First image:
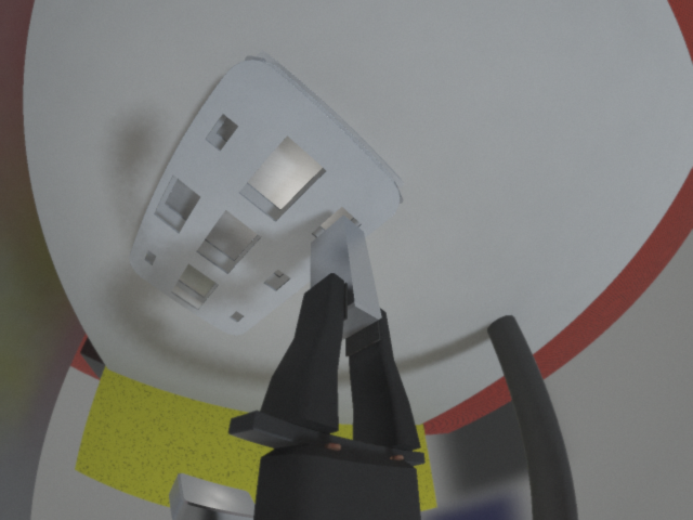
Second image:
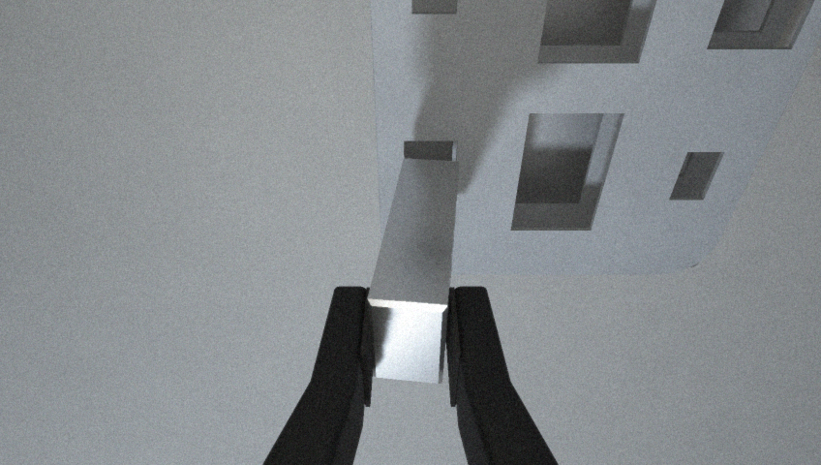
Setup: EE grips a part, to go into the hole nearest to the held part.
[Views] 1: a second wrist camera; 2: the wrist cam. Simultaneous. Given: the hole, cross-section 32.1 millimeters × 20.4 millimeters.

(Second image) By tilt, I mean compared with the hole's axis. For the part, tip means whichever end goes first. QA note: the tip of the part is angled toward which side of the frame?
Right
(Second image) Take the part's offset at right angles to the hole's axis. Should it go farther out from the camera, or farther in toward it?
Farther in toward the camera, 1 mm.
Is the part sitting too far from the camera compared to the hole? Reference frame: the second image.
Yes
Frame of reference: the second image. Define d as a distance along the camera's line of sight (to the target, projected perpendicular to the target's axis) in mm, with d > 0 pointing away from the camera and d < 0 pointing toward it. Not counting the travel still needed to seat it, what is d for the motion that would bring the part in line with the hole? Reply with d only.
-1
